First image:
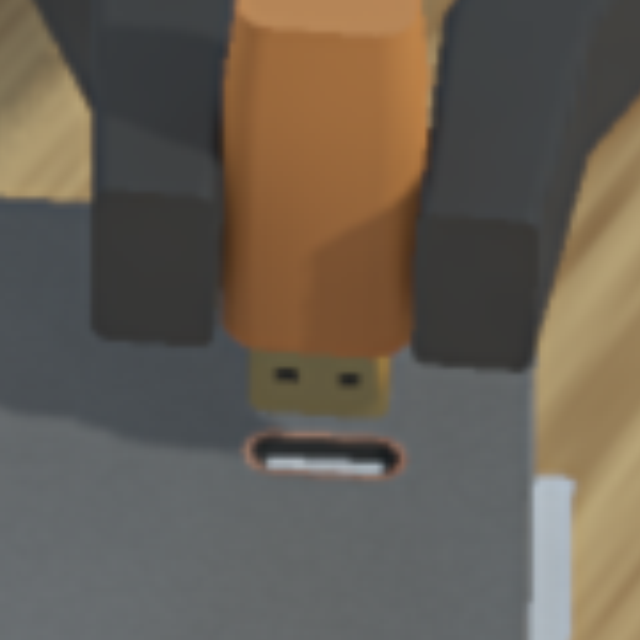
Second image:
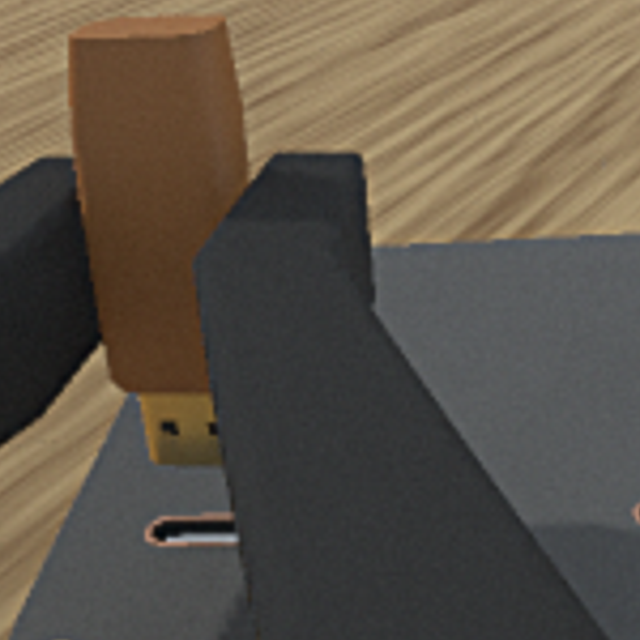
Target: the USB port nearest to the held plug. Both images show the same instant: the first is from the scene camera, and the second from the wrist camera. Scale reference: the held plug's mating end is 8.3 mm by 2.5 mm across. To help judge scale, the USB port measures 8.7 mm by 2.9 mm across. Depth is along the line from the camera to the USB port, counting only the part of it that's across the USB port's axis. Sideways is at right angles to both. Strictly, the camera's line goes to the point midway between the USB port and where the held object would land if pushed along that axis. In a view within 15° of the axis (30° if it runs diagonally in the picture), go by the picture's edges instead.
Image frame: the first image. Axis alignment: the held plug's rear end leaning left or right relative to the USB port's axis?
left
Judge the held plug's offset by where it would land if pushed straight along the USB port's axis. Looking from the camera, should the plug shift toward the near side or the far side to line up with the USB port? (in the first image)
Far side
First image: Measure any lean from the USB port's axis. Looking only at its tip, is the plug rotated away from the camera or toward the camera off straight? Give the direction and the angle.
Away from the camera, 3°
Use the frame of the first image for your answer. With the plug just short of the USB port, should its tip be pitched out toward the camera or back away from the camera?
Out toward the camera
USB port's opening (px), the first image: (325, 455)
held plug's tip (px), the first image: (318, 403)
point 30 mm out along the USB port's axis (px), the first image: (351, 60)
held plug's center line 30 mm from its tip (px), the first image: (328, 18)
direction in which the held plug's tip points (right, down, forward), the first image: [-0.03, 0.72, 0.70]
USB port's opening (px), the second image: (206, 530)
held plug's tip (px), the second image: (204, 459)
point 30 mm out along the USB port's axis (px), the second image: (128, 144)
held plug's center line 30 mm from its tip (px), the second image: (149, 52)
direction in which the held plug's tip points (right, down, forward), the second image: [0.00, 0.92, 0.38]
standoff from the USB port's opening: 5.3 mm
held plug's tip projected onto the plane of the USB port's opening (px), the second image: (218, 519)
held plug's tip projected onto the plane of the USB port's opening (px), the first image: (314, 470)
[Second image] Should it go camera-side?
Yes.
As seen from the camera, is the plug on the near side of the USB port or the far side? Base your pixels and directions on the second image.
far
